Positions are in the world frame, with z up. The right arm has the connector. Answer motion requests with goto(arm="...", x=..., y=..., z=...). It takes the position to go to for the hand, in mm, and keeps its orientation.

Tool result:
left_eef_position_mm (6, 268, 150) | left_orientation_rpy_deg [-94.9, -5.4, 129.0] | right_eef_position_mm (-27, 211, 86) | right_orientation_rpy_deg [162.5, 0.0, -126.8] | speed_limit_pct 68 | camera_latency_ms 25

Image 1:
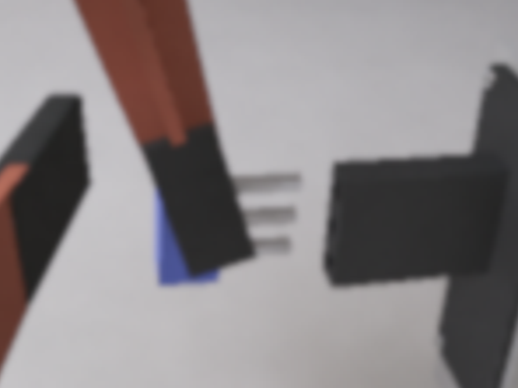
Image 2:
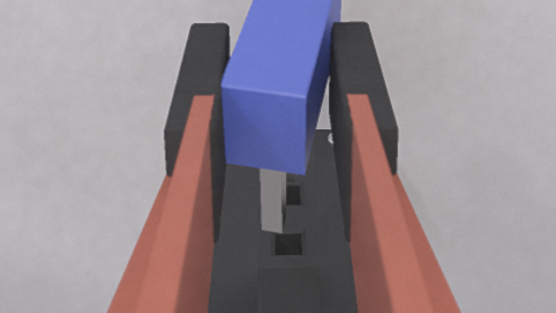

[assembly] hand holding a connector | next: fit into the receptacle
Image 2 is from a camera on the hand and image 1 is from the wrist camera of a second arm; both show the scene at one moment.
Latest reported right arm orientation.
[162.5, 0.0, -126.8]
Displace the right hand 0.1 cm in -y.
goto(arm="right", x=-27, y=210, z=86)
